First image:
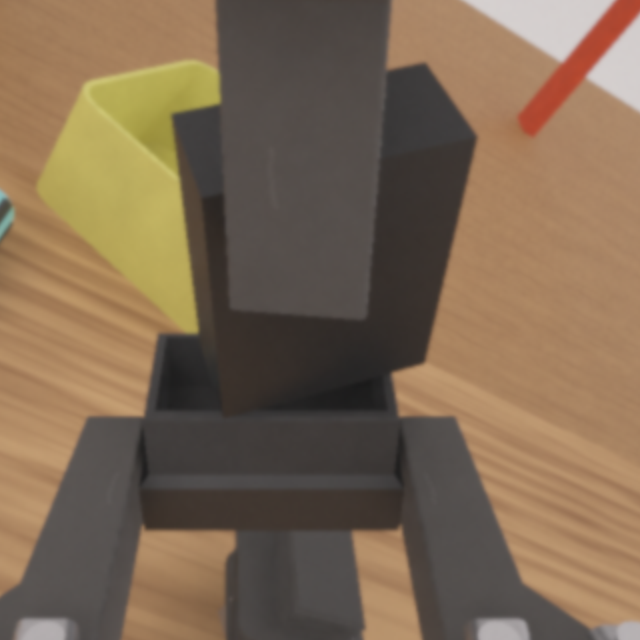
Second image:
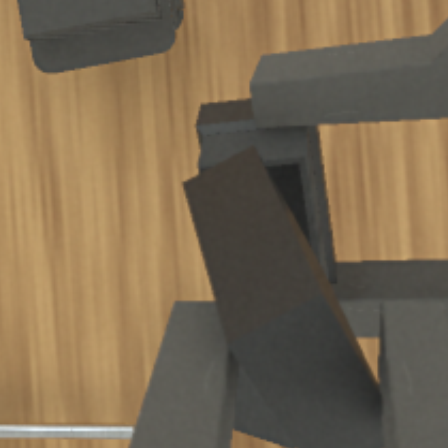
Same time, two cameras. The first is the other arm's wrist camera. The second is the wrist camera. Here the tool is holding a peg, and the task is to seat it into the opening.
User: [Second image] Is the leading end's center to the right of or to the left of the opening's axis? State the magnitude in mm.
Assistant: 2 mm left
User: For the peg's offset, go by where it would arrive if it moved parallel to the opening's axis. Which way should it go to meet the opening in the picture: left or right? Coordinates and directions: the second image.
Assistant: Right
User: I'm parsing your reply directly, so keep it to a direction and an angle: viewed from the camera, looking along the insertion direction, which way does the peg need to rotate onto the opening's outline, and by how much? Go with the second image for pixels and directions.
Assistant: clockwise 17°
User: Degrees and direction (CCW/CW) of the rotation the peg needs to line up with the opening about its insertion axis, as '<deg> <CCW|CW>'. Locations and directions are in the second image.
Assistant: 17 CW
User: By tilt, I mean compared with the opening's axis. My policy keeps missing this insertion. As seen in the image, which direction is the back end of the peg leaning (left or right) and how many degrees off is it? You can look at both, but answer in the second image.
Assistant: Right, 15 degrees
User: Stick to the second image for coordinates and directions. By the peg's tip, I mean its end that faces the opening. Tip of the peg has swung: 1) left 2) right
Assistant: 1
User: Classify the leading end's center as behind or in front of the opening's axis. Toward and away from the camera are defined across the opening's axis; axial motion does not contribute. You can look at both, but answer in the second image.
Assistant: In front
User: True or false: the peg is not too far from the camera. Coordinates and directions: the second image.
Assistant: True
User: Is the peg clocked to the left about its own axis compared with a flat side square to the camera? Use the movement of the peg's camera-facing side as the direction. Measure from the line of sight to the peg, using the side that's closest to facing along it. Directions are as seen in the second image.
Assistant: Yes
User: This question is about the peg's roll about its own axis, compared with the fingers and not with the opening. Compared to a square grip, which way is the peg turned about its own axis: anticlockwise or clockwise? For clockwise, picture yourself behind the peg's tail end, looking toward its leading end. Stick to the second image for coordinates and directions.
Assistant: Anticlockwise
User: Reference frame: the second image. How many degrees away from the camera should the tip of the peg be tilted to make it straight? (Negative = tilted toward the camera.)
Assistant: -3°
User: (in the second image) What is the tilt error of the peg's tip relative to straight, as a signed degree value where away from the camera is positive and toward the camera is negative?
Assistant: +3°
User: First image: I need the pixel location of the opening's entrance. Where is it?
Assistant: [271, 372]
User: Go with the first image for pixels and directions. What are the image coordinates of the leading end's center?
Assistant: [310, 352]
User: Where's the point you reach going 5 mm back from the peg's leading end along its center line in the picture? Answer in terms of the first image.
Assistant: [311, 333]
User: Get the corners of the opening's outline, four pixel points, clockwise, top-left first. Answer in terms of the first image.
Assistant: [166, 337], [376, 337], [388, 411], [154, 411]
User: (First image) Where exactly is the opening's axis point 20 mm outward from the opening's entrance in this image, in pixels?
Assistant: [271, 262]
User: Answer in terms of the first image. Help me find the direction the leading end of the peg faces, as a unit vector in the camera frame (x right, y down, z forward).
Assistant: [0.01, 0.64, 0.77]
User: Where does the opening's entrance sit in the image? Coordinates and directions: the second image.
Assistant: [266, 245]
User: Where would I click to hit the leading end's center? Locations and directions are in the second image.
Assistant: [256, 228]
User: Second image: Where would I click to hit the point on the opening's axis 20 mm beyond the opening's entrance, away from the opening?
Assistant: [261, 315]
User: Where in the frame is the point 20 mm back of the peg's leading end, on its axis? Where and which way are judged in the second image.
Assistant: [281, 293]
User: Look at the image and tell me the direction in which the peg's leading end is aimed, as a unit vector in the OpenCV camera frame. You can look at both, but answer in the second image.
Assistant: [-0.26, -0.43, 0.87]
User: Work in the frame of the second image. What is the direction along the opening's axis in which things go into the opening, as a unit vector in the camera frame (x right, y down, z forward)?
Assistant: [0.00, -0.46, 0.89]
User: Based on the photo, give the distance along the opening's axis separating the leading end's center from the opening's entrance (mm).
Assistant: 3
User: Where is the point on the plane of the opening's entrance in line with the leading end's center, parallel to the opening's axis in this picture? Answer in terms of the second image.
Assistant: [257, 219]
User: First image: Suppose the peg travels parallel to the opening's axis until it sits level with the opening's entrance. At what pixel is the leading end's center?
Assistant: [310, 368]
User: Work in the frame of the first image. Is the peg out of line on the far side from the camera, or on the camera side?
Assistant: On the far side from the camera, 1 mm.
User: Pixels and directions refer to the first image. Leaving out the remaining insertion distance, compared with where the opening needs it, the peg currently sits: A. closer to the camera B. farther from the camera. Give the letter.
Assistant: B
